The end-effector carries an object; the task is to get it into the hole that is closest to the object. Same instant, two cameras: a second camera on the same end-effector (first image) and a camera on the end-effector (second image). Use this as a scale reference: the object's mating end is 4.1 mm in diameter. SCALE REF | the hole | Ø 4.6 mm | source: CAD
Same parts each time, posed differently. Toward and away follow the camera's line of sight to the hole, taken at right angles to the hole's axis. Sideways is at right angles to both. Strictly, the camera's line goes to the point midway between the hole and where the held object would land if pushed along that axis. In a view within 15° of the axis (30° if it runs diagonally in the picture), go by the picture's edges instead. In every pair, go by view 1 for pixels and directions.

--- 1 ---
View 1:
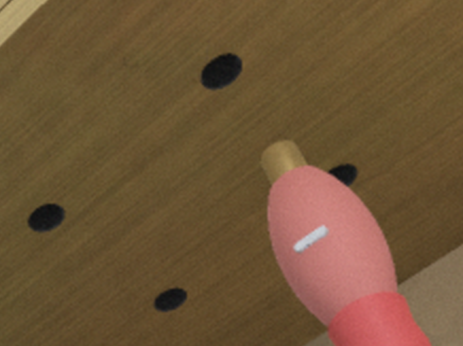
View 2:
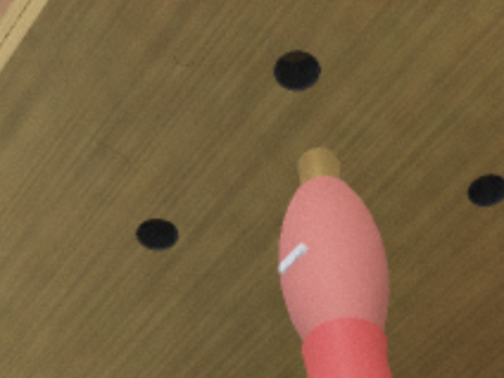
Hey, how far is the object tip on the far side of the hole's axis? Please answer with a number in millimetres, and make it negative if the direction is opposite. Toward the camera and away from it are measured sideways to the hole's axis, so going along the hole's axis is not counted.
0
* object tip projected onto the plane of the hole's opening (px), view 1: (229, 64)

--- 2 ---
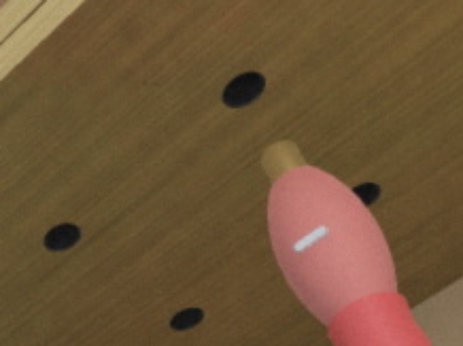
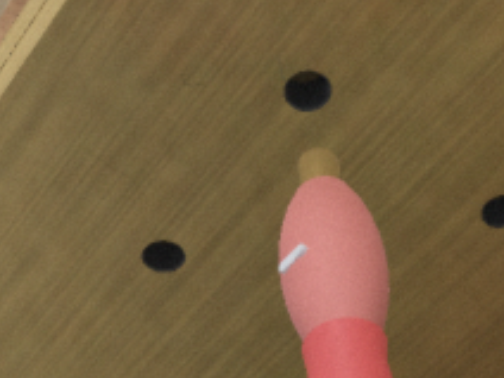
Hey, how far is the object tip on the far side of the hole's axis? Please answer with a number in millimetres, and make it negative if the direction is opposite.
0
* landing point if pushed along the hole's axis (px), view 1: (243, 90)

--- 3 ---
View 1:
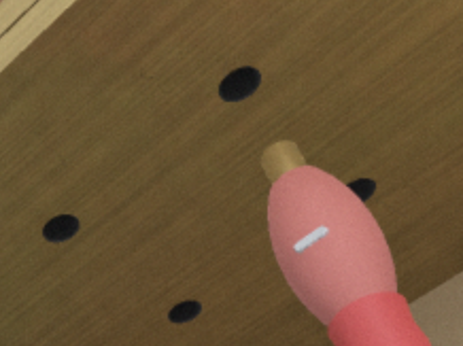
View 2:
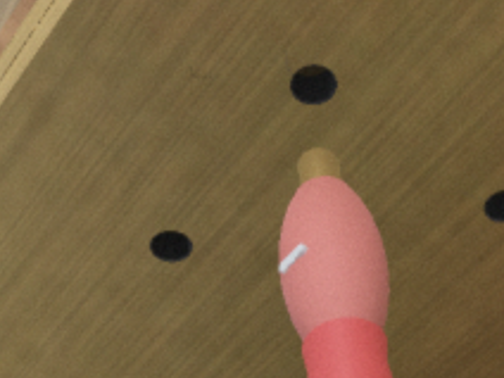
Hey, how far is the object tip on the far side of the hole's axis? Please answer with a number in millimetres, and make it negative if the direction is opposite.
-1
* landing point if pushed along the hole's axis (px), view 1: (238, 76)
